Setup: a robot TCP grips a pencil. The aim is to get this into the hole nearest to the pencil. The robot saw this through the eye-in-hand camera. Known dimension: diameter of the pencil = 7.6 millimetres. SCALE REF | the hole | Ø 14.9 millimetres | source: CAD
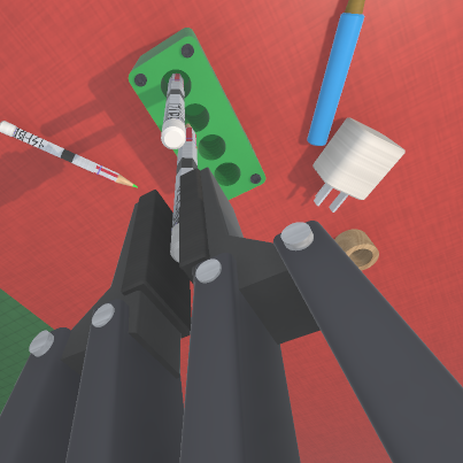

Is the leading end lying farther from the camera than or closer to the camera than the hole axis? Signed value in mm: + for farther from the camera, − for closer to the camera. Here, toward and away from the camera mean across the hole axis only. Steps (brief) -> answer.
Leading end at [187, 122], hole at [194, 118]
Gap along the axis ≈ 8.4 mm
Pushed straight in, it lands at [187, 117]
Its miss has a component of 1.5 px closer to the camera
Scale that way ≈ 1.92 px/mm
Offset = 1.5 / 1.92 = 0.8 mm
Final answer: -0.8

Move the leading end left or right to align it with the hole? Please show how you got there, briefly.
Leading end at [187, 122], hole at [194, 118]
Gap along the axis ≈ 8.4 mm
Pushed straight in, it lands at [187, 117]
Its miss has a component of 7.2 px left
Scale that way ≈ 1.97 px/mm
Offset = 7.2 / 1.97 = 3.7 mm
Final answer: right
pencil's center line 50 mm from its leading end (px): [187, 169]
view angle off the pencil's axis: 19 degrees
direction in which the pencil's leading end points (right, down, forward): [0.01, -0.52, 0.85]
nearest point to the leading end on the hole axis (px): [195, 123]
